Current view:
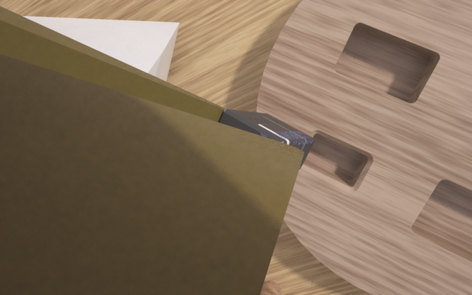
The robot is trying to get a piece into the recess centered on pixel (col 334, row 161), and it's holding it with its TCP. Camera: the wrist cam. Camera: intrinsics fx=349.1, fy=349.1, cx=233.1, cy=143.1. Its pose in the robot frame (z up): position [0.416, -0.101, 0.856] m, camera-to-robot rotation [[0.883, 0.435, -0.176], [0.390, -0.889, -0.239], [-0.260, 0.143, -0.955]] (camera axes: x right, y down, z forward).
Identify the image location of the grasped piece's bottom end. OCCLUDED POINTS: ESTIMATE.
[283, 140]

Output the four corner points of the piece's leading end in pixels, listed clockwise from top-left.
[267, 116], [313, 140], [299, 166], [255, 141]

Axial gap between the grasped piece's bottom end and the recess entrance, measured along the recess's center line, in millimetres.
Can't tell exactly from nearly end-on: probably 2 to 18 mm. A side view would settle it.

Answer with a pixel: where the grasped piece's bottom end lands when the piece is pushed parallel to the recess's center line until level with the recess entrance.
[286, 136]

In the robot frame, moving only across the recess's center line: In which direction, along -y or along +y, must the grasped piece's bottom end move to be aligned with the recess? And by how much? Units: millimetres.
-y, 0.7 mm

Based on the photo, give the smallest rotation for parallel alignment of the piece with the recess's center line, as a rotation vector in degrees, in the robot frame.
[0, 15, 0]

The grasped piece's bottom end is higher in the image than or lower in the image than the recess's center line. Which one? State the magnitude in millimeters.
Higher, 8.8 mm

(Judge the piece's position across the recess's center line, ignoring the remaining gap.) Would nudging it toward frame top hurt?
Yes

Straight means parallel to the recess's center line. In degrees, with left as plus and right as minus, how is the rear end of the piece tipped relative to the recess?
+14°

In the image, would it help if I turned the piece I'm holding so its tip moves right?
No
